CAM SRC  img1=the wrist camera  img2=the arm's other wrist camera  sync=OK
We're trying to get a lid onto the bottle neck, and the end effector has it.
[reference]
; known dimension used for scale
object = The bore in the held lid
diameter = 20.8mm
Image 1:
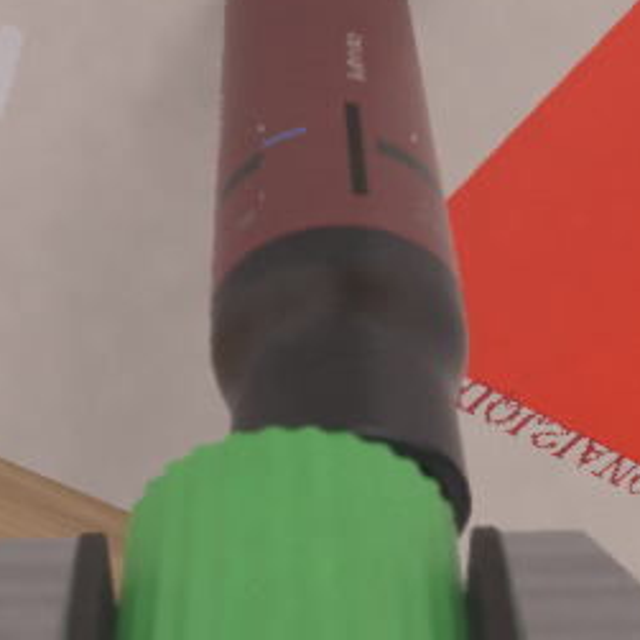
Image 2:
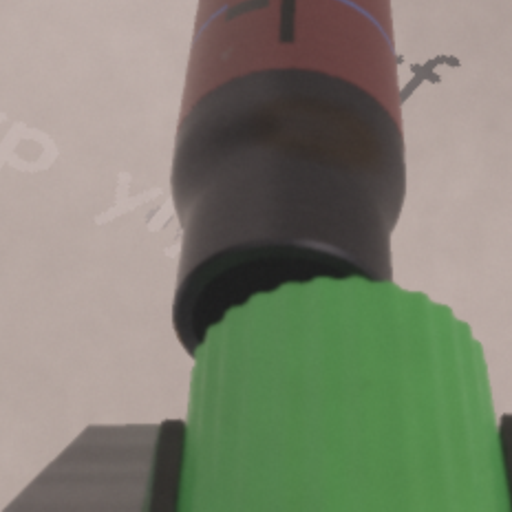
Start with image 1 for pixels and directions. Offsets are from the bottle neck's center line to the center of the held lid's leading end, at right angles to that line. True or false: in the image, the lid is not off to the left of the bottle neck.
False

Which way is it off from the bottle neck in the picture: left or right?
Left

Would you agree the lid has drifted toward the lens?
Yes
